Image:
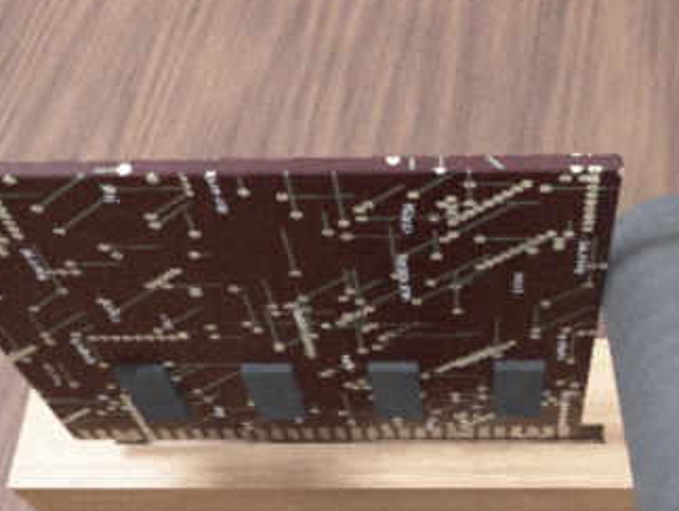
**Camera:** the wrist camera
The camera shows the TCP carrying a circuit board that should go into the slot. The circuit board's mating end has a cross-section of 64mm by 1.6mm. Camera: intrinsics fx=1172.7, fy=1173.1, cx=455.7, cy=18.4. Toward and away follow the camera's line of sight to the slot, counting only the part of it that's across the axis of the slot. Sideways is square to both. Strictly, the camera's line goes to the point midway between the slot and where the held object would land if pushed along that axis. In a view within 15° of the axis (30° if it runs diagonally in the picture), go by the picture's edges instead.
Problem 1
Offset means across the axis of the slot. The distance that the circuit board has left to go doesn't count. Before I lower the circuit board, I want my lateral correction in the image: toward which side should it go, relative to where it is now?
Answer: The right.
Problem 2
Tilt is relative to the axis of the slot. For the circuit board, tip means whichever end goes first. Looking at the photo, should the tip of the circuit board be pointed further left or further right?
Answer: It should be pointed further right.
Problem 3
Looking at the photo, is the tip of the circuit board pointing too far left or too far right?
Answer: It's pointing too far left.
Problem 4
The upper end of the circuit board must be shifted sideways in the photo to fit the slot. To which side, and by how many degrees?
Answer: Left, 3°
